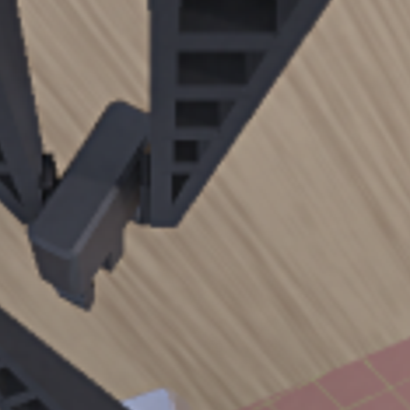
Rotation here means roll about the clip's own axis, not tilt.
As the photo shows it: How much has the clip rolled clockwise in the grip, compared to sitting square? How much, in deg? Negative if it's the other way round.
+29
